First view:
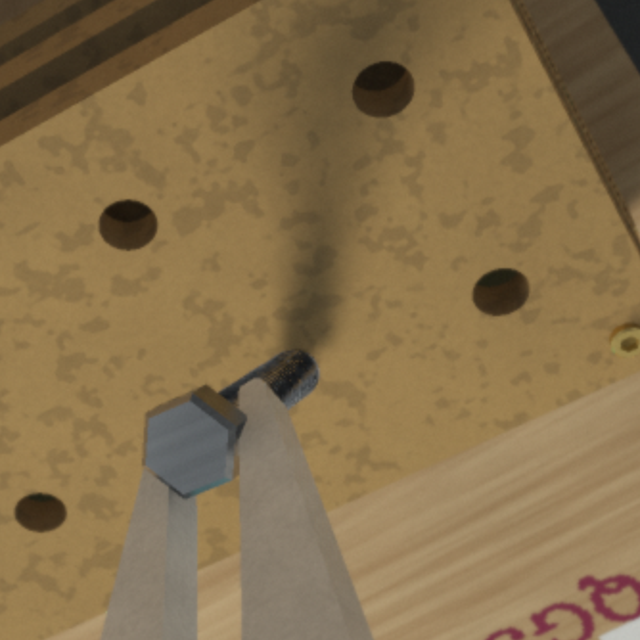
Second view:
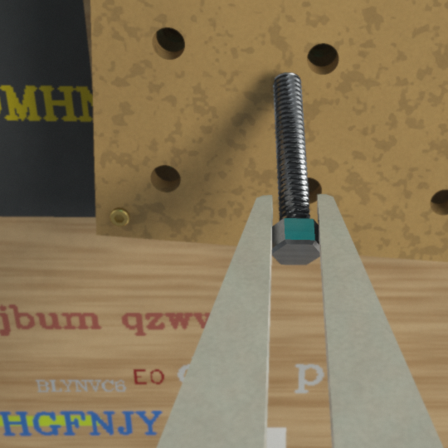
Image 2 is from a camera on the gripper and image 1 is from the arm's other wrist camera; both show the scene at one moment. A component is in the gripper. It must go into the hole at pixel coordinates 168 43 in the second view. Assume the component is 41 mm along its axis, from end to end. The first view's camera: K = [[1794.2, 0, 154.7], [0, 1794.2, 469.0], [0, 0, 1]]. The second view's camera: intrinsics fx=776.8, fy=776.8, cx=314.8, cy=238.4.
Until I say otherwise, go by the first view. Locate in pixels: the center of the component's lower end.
x=296, y=372
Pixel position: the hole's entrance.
x=501, y=292
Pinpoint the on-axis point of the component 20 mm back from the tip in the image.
x=248, y=405
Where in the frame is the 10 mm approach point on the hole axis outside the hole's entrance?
x=515, y=342
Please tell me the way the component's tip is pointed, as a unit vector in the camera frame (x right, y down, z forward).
[0.33, -0.23, 0.91]
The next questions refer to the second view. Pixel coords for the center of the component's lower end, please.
x=287, y=80
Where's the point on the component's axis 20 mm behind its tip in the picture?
x=291, y=160
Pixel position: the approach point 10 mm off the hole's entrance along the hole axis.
x=162, y=57
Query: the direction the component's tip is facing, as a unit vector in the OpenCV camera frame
[-0.06, -0.88, 0.48]
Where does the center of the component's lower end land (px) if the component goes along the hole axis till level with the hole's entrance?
x=286, y=76
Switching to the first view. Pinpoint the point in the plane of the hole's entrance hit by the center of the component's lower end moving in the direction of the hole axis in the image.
x=294, y=357
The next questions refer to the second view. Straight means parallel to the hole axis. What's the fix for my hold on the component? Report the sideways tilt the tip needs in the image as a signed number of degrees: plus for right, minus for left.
9°
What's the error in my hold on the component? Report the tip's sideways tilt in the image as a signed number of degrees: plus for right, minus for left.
-9°
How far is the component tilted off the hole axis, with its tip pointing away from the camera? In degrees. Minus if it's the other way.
-31
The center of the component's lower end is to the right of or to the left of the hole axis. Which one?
right
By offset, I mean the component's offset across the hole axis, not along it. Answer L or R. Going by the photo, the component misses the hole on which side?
R
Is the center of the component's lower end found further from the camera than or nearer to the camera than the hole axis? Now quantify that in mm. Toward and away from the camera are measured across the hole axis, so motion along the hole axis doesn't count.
1 mm further
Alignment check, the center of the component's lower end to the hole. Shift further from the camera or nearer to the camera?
nearer
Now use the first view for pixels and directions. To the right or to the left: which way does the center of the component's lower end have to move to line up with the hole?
right
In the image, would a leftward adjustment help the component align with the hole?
No
